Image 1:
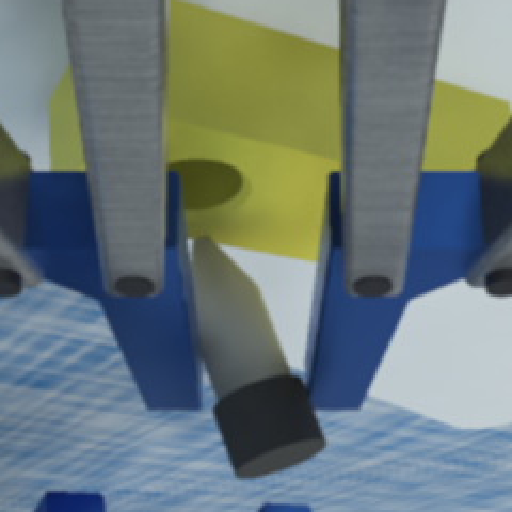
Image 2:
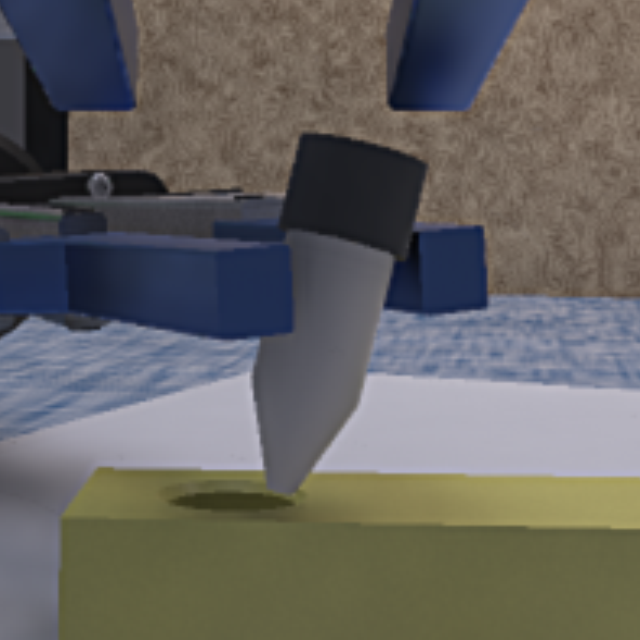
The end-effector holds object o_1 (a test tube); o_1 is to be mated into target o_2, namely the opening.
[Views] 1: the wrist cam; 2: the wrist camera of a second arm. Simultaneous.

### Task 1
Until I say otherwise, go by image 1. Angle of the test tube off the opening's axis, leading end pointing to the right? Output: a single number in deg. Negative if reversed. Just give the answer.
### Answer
-15
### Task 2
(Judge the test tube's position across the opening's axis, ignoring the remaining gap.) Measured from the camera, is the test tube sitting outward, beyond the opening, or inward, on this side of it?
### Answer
Outward
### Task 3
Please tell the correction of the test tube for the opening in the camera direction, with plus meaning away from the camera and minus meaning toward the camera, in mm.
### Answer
-11.5 mm
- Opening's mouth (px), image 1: (193, 191)
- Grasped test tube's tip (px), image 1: (201, 240)
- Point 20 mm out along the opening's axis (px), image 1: (201, 308)
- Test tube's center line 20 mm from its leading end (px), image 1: (239, 347)
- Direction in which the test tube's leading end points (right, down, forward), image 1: [-0.33, -0.91, 0.25]
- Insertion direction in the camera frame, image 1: [-0.08, -0.96, 0.28]
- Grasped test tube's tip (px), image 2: (280, 491)
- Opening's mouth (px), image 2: (231, 494)
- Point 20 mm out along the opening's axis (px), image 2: (234, 326)
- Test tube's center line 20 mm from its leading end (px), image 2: (322, 318)
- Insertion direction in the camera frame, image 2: [-0.01, 1.00, -0.01]
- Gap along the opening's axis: 2.5 mm
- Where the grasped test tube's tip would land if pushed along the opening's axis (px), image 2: (280, 513)
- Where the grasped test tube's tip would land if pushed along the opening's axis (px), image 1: (200, 227)
